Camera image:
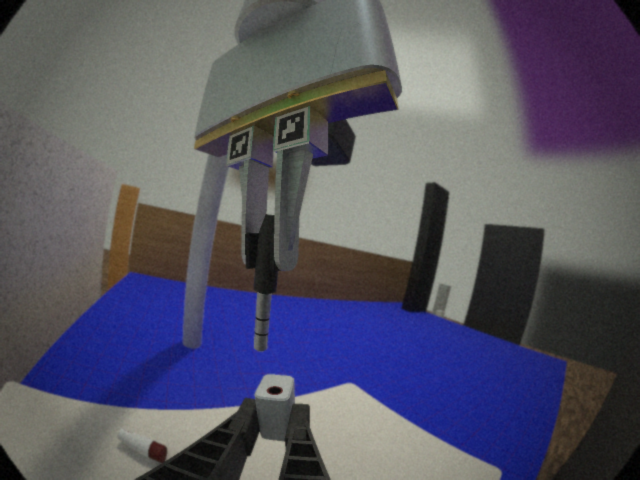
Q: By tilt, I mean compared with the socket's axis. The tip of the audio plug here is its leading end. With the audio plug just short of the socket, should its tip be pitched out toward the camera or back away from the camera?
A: Out toward the camera
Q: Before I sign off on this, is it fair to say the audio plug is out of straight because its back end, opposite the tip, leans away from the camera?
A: No
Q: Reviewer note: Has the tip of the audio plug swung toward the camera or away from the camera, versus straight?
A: The tip has swung 7° away from the camera.
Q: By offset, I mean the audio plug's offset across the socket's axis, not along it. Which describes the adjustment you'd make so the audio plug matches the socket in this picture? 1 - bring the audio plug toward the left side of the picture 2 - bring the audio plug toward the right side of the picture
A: 2
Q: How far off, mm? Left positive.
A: 5.6 mm
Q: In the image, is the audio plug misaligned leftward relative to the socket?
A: Yes
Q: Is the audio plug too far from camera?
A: No
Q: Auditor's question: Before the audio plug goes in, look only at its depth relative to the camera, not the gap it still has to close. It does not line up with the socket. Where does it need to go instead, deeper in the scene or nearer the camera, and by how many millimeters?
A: Deeper in the scene, 5.5 mm
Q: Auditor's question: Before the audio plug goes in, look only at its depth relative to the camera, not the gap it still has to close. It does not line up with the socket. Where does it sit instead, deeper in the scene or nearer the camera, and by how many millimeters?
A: Nearer the camera, 5.5 mm
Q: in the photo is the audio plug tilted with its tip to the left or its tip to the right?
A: left
